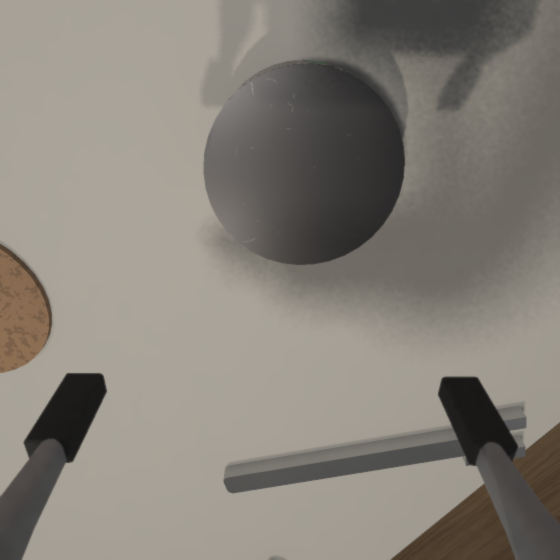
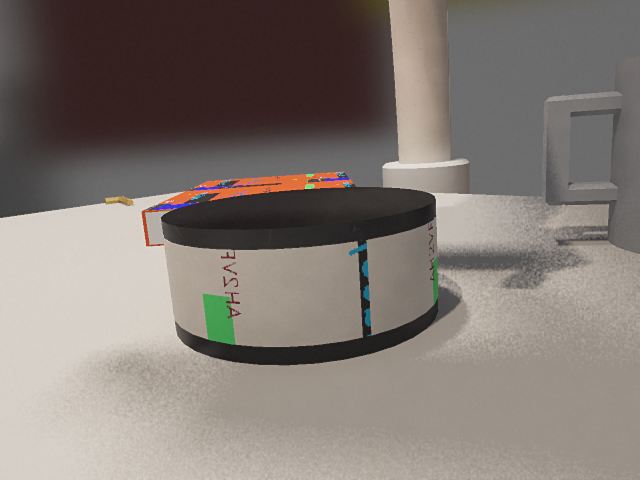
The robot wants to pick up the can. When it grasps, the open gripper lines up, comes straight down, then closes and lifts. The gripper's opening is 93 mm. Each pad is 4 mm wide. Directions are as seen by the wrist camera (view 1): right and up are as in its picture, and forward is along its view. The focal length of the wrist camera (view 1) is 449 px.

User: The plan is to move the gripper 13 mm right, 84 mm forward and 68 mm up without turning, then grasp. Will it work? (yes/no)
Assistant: yes
